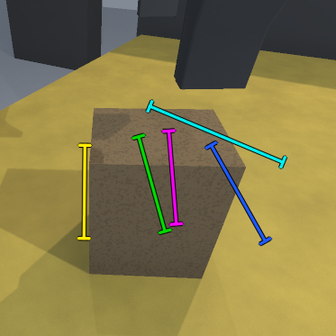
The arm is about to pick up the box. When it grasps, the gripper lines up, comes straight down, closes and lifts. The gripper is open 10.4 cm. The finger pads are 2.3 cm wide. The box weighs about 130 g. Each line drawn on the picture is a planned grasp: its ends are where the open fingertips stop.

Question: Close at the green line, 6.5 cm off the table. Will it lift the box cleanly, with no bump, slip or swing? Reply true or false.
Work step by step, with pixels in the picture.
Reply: Open fingertips: (138, 136) and (164, 231)
Way in: clear.
The fingers overlap it by 3.0 cm from their tips.
Width at the pads: 7.0 cm
Once gripped, the pads press on it head-on.
Weight: about 130 g
Center of mass: (148, 194), 0.2 cm horizontally from the middle of where it's gripped
The pads can hold that.
Answer: true
